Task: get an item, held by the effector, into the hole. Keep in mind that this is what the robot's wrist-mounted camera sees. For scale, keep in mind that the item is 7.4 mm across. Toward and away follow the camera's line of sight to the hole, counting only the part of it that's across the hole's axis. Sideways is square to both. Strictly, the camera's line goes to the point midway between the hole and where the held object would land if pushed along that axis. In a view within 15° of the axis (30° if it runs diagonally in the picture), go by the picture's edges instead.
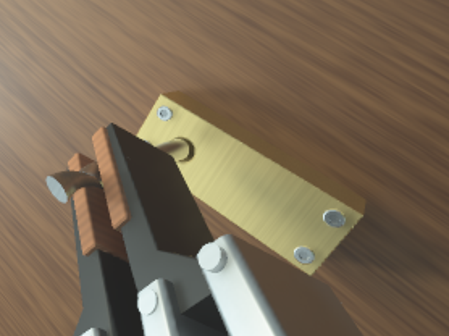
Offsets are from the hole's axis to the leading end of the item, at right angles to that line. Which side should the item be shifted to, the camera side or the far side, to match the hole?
The far side, 5.4 mm.

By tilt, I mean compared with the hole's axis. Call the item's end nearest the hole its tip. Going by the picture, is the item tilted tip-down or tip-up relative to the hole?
tip-down

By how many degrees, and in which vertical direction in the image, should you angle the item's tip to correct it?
2° up
